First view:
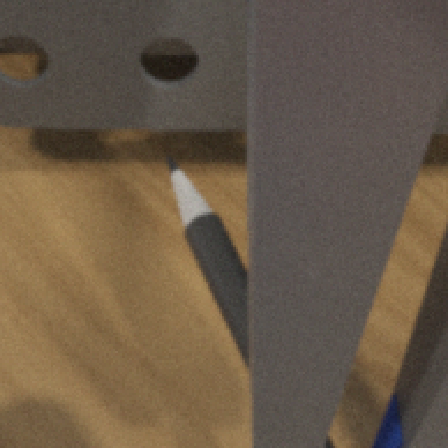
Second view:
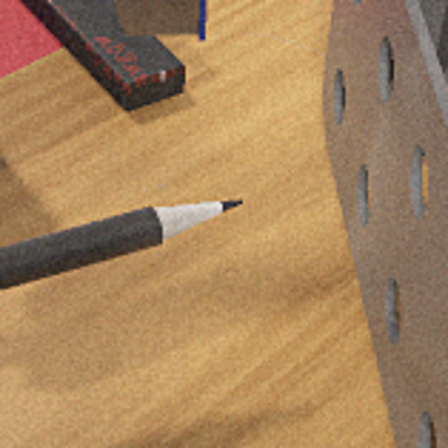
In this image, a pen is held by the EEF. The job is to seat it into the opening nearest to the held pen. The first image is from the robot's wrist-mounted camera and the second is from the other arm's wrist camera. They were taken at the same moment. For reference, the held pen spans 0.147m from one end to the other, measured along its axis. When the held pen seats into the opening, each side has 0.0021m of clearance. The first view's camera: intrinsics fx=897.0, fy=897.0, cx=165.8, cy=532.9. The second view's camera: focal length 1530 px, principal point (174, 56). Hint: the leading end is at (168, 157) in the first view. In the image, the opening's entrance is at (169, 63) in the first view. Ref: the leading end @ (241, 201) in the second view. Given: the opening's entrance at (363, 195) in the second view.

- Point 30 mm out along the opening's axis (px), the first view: (167, 185)
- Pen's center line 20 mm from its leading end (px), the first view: (207, 239)
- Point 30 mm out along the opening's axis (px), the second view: (199, 196)
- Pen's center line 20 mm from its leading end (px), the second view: (141, 229)
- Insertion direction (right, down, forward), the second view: [1.00, 0.00, 0.09]
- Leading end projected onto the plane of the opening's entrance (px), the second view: (362, 200)
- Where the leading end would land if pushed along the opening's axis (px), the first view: (169, 69)
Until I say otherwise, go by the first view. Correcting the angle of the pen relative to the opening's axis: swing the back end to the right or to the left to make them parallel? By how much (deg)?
Left, 21 degrees
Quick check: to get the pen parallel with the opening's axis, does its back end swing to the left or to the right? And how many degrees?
Left, 21 degrees
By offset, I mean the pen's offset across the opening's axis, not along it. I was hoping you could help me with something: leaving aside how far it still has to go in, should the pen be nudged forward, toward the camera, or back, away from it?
forward
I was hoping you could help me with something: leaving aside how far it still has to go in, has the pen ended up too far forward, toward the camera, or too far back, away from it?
back
